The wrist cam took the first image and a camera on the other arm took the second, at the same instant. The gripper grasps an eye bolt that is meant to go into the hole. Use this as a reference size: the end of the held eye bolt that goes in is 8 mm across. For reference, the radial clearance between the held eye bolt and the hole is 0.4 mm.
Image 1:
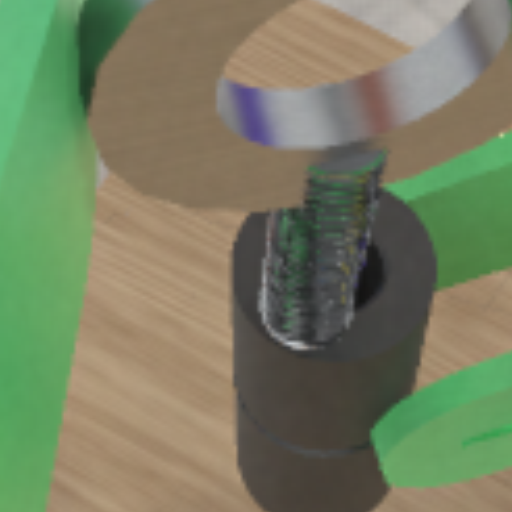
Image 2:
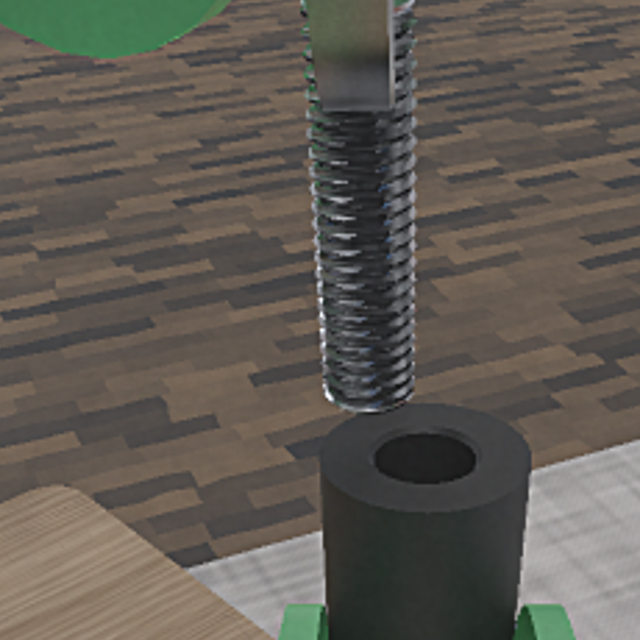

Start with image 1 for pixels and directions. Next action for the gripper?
Swing the eye bolt's tail end 3° left, pivoting on its tip. Shift the eye bolt 2.2 mm right and 6.0 mm farther from the camera. Then slide it straight in.
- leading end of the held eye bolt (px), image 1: (305, 308)
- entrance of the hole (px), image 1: (333, 265)
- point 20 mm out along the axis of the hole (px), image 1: (343, 149)
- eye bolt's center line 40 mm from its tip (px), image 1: (352, 39)
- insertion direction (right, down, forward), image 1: [-0.03, 0.53, 0.85]
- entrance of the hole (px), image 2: (425, 453)
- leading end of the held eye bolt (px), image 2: (369, 392)
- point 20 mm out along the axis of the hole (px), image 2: (431, 209)
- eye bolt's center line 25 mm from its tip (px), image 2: (359, 66)
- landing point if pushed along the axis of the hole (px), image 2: (369, 429)
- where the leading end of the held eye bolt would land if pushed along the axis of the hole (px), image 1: (304, 325)
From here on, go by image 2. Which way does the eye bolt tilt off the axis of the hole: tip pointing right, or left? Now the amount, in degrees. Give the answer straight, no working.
right, 1°
